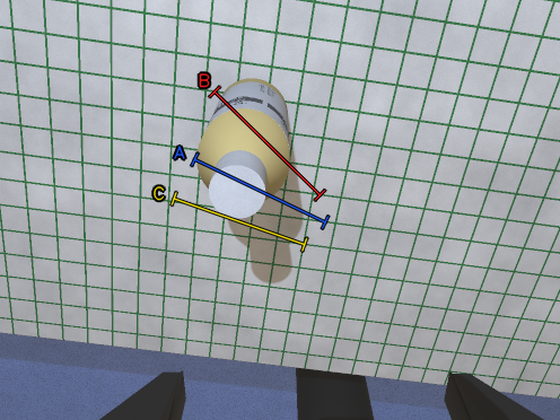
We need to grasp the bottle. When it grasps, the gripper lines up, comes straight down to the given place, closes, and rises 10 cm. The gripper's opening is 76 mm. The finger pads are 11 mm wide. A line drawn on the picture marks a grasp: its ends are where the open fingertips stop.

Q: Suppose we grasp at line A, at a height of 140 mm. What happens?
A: It's held firmly, and lifts cleanly.
